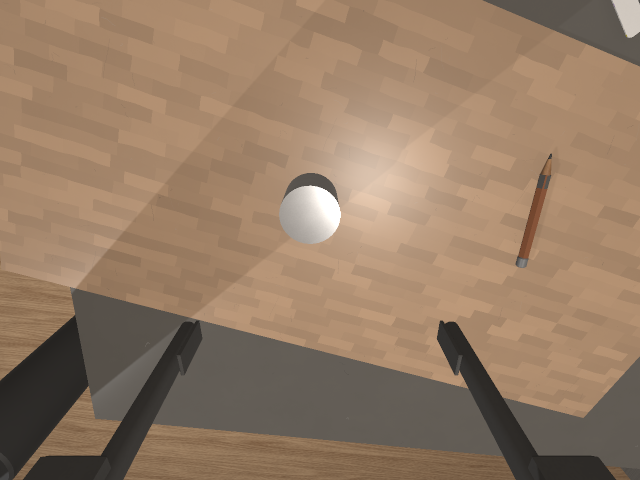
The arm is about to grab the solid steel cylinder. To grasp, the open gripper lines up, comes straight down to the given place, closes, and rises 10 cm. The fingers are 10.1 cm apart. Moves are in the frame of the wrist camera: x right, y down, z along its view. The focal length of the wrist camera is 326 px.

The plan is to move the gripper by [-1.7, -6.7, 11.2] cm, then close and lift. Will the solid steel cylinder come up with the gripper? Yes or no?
Yes

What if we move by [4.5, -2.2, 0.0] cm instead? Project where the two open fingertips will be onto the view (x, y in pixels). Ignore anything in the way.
[305, 277] and [542, 277]

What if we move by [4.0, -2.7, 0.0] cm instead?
[296, 265] and [532, 265]

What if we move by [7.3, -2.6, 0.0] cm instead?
[371, 267] and [608, 267]

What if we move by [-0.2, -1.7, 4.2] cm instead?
[225, 277] and [406, 277]
